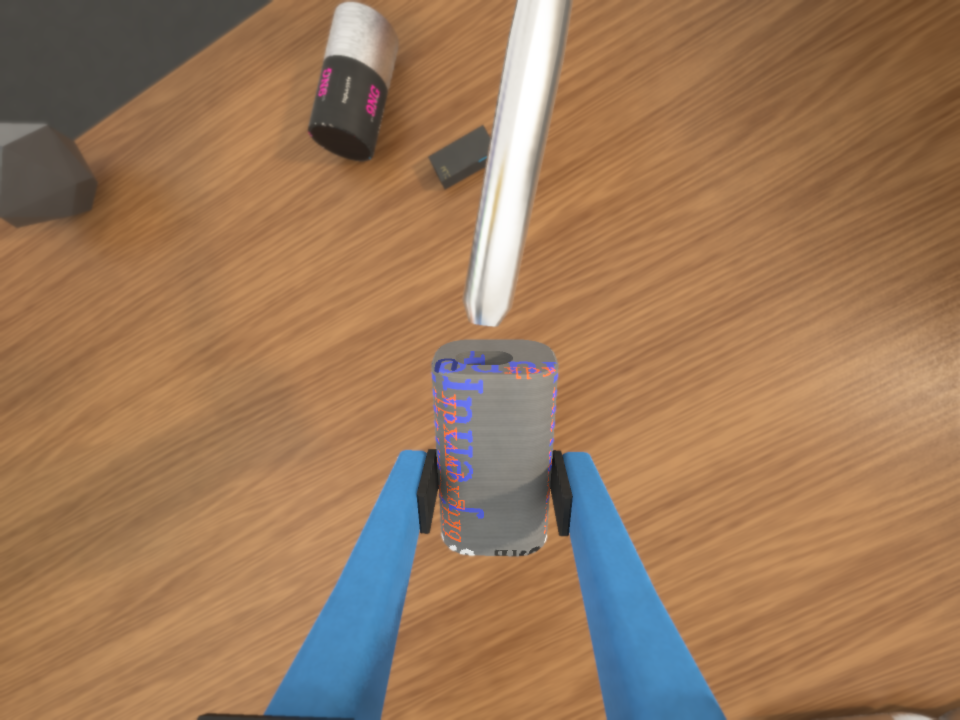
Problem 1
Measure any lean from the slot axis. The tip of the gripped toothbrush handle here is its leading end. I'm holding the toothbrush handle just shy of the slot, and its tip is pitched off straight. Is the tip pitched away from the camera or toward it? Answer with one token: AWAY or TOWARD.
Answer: TOWARD

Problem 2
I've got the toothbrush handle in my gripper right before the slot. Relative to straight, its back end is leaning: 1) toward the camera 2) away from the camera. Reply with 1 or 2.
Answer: 2

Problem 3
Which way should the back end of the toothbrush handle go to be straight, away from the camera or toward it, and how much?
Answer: Toward the camera, 7 degrees.

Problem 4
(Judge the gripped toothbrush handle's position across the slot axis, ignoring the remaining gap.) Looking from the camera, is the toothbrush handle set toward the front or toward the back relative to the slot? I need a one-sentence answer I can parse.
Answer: It is set toward the front.

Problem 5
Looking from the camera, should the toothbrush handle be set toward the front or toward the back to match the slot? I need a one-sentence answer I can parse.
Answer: It should be set toward the back.

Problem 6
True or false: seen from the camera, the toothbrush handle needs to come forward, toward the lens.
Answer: False

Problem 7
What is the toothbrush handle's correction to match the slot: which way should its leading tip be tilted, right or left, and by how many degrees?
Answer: Right, 11 degrees

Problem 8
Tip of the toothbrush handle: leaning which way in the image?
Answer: Left
